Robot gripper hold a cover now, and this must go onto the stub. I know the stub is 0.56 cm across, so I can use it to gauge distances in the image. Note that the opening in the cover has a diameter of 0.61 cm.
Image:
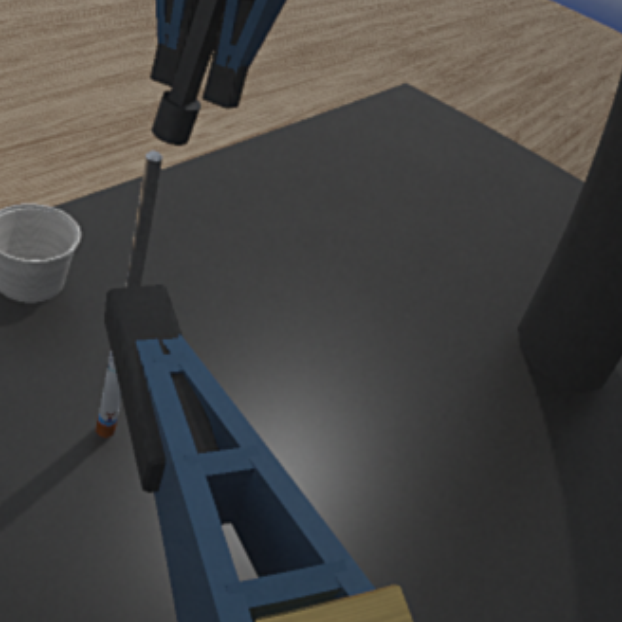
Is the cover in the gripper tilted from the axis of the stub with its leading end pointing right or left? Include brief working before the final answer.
Leading end at (169, 135)
30 mm back along its center line: (197, 52)
If it were straight, that would be at (182, 49)
The difference has a component of 15.7 px right
At about 3.25 px/mm, that's 15.7 / 3.25 = 4.8 mm
Its upper end leans asin(4.8 / 30) = 9° that way, so its leading end points left
Answer: left
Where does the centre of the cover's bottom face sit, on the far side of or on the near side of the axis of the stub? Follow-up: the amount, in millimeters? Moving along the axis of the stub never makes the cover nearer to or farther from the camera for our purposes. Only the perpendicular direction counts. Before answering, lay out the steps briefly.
Leading end at (169, 135), stub at (154, 153)
Gap along the axis ≈ 6.4 mm
Pushed straight on, it lands at (167, 152)
Its miss has a component of 3.2 px to the far side
Scale that way ≈ 1.5 px/mm
Offset = 3.2 / 1.5 = 2.1 mm
Answer: far side, 2.1 mm
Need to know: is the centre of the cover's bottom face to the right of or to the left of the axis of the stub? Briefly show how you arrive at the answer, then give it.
Leading end at (169, 135), stub at (154, 153)
Gap along the axis ≈ 6.4 mm
Pushed straight on, it lands at (167, 152)
Its miss has a component of 12.2 px right
Scale that way ≈ 3.04 px/mm
Offset = 12.2 / 3.04 = 4.0 mm
Answer: right
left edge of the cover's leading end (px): (150, 129)
